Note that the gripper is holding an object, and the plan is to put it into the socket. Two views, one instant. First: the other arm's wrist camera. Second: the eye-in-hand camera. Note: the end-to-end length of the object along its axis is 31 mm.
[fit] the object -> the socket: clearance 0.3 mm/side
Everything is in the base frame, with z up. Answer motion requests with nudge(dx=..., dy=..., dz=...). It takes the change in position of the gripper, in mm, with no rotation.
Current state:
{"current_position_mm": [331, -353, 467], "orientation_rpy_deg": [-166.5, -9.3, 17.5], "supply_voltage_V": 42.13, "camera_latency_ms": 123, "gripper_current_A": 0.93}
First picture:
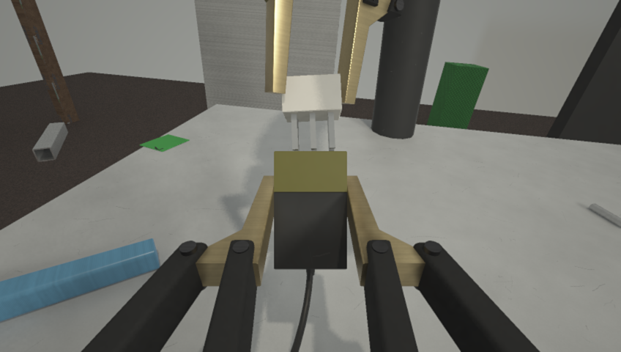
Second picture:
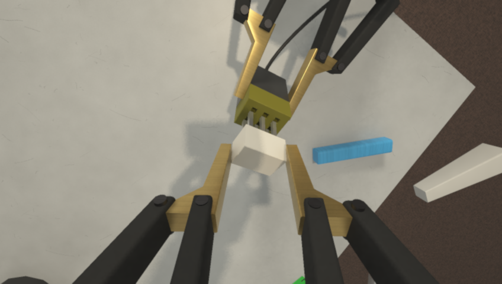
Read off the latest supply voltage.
42.13 V
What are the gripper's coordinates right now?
[331, -353, 467]
